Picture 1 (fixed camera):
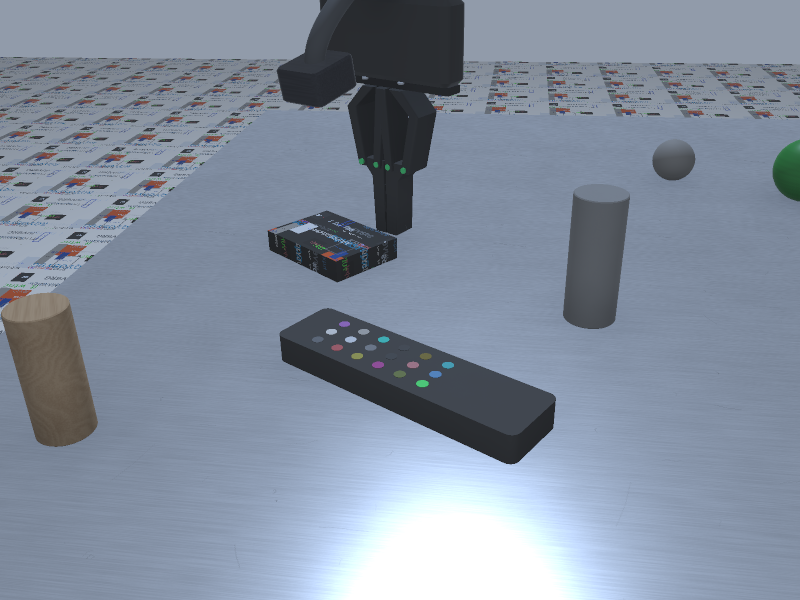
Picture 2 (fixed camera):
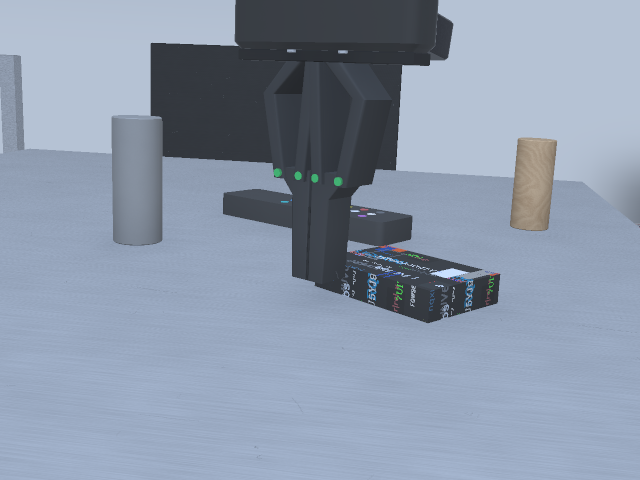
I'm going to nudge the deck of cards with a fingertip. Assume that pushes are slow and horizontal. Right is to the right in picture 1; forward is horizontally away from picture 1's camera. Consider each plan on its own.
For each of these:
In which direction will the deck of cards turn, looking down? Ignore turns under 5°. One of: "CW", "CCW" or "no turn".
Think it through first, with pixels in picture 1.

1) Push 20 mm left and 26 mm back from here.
Center of mass: [331, 244]
Path: [394, 228] to [368, 241]
Looking along the push, its line passes 28 mm left of the center of mass.
Pushing on the left turns it clockwise.
Answer: CW

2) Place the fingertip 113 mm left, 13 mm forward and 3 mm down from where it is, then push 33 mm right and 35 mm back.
Center of mass: [331, 244]
Path: [259, 228] to [294, 244]
Looking along the push, its line passes 24 mm right of the center of mass.
Pushing on the right turns it counterclockwise.
Answer: CCW
